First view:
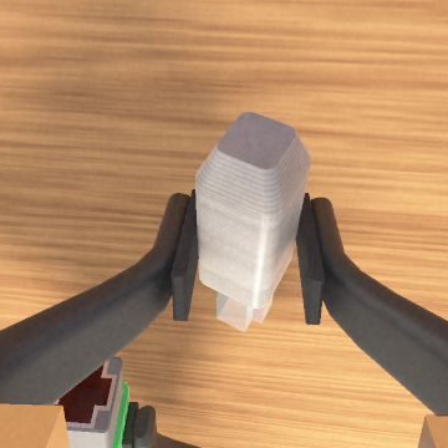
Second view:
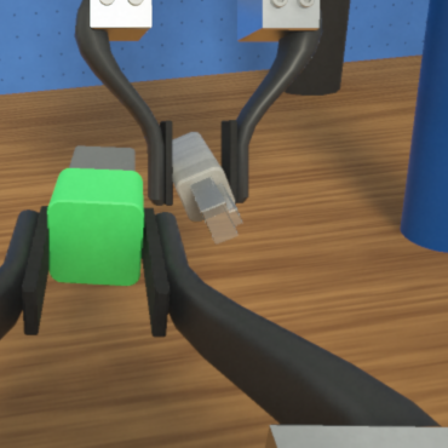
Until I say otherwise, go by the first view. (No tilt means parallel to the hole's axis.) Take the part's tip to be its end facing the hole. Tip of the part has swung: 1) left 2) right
2
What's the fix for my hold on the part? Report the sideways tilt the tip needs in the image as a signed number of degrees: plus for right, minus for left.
-7°
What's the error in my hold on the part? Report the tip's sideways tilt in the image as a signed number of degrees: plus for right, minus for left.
7°
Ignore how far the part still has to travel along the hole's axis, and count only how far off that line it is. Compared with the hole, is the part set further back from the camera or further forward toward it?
Further back
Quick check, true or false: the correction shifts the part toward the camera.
True
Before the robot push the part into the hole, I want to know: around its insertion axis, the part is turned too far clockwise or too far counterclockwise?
Too far clockwise
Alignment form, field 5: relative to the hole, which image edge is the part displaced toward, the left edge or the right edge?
Right edge
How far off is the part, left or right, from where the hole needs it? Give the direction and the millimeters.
31 mm right
